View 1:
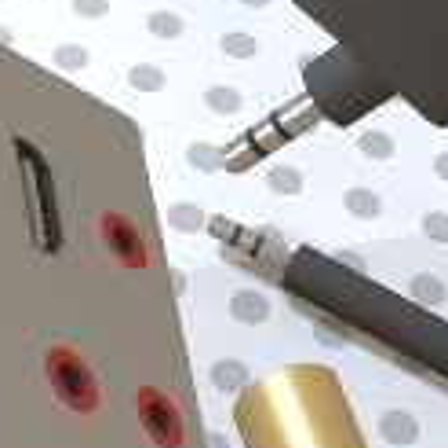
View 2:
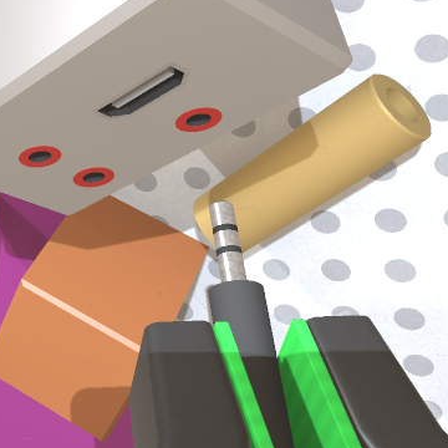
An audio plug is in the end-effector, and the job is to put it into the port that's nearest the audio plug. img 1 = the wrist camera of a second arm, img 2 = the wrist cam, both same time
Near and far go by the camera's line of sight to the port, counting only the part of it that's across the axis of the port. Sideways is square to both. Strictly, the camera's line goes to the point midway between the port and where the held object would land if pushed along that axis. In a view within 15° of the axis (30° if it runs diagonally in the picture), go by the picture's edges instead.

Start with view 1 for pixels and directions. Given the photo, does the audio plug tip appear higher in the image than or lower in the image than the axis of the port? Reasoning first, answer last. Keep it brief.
Tip at (227, 163), port at (124, 240)
Gap along the axis ≈ 15.6 mm
Pushed straight in, it lands at (120, 235)
Its miss has a component of 5.7 px up in the image
Scale that way ≈ 9.13 px/mm
Offset = 5.7 / 9.13 = 0.6 mm
So: Higher
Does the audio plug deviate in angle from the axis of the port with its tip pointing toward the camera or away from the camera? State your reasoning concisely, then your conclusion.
If it were straight, the audio plug would be seen about 66° from end-on
It's seen about 62° from end-on
Its tail end leans 66 - 62 = 4° toward the camera, so its tip points away from the camera
So: Away
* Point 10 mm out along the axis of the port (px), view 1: (191, 194)
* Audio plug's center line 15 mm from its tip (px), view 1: (334, 91)
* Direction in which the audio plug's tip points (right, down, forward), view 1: [-0.62, 0.37, 0.69]
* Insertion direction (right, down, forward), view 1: [-0.66, 0.39, 0.64]
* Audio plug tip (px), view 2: (220, 203)
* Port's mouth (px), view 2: (198, 119)
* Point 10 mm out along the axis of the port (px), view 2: (211, 173)
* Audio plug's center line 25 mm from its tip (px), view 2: (248, 364)
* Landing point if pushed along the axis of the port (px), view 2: (199, 117)
